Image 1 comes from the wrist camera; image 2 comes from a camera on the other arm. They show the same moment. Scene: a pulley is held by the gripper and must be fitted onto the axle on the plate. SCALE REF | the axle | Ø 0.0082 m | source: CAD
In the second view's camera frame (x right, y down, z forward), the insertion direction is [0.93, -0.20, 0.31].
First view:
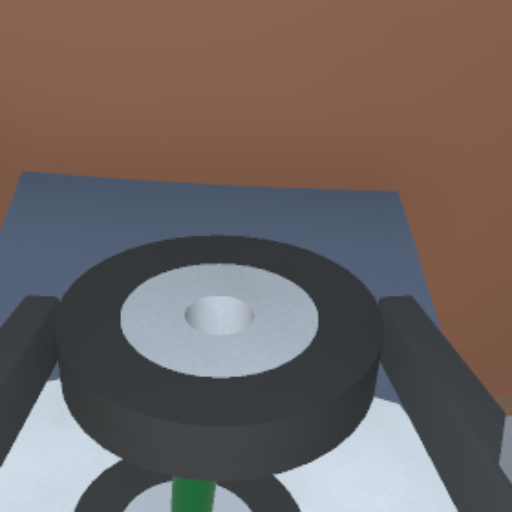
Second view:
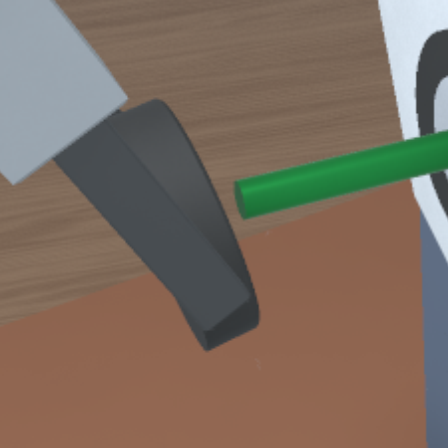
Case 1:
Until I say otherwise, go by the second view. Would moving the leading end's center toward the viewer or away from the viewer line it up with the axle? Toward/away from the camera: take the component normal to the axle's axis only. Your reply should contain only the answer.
Toward
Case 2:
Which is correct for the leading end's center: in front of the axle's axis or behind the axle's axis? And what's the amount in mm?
3.1 mm behind
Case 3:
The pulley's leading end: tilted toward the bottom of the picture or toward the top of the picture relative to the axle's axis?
Up
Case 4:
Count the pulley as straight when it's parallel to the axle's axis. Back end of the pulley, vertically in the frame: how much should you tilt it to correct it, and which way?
11°, up
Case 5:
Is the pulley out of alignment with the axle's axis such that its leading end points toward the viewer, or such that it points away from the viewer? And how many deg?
3 degrees toward
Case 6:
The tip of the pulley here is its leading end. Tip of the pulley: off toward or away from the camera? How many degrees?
Toward, 3°
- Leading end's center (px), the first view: (218, 371)
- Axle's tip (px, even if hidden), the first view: (201, 404)
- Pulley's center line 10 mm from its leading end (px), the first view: (219, 322)
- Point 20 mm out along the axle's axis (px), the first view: (209, 324)
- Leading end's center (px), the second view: (207, 211)
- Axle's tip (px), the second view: (239, 200)
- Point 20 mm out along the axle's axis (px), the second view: (142, 223)
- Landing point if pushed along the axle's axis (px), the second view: (237, 204)
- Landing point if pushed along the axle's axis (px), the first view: (215, 394)
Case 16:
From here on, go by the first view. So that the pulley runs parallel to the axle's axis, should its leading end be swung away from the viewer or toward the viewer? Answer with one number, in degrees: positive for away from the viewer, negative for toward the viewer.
10
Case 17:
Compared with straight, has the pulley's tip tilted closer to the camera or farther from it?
Closer to the camera.
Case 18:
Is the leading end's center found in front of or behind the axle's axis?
Behind
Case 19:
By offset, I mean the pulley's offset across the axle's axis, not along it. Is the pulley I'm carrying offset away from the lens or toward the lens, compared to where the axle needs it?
It's offset away from the lens.
